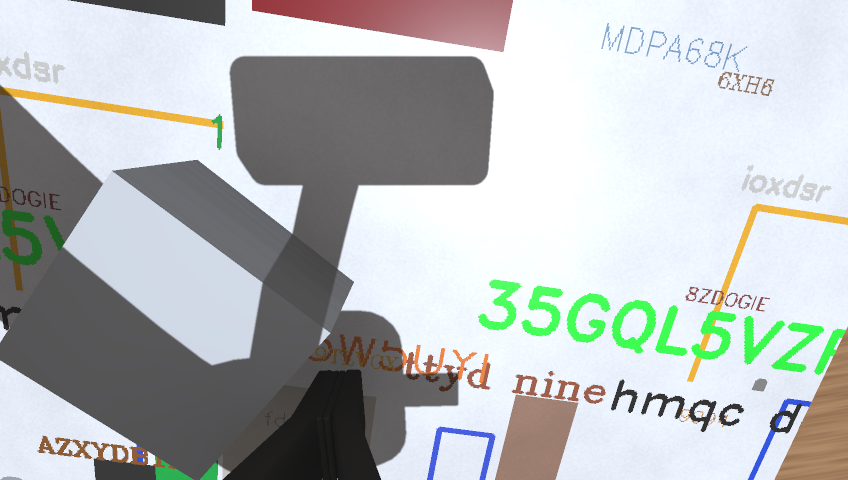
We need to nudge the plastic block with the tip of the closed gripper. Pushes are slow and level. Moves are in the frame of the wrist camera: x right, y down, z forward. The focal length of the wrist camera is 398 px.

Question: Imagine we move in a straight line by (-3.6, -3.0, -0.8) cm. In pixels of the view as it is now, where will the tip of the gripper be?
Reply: (203, 299)

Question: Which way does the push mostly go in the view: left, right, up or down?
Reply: left

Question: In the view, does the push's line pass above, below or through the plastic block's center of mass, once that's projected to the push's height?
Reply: Through it

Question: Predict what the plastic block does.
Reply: It slides along with almost no turn.
